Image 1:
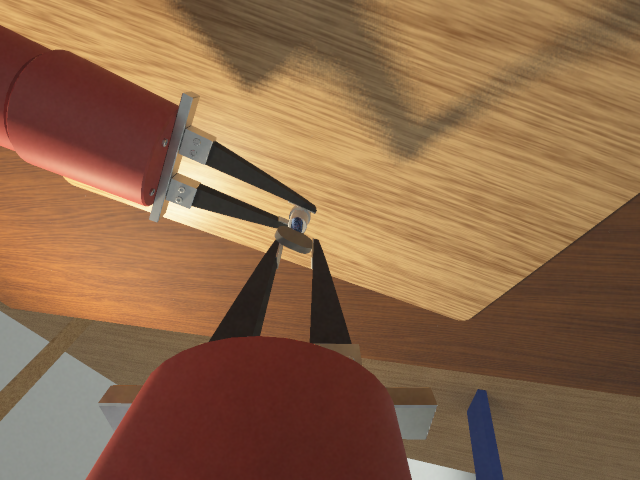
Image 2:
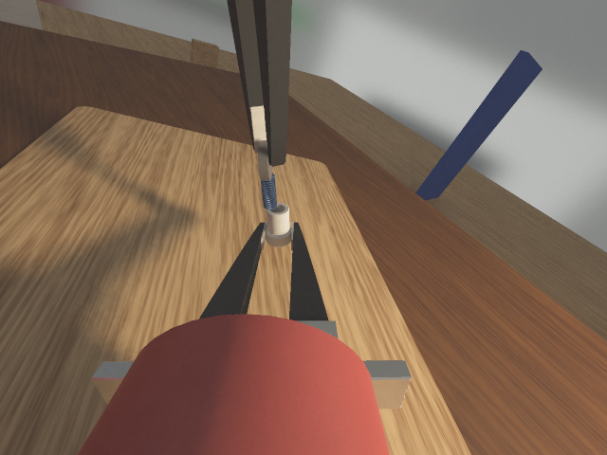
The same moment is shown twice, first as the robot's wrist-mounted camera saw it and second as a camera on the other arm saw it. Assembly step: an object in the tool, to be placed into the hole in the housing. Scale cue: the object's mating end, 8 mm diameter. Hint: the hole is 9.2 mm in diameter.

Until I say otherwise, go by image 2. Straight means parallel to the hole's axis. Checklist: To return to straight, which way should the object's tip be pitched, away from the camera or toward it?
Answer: The tip should be pitched 2° away from the camera.

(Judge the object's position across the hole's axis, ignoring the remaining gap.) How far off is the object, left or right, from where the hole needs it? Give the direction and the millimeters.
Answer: 4.0 mm left

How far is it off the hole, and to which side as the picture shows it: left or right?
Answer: 4.0 mm to the left

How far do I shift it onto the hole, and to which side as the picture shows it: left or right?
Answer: 4.0 mm to the right

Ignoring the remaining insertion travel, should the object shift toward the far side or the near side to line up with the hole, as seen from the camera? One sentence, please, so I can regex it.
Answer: It should shift toward the far side.
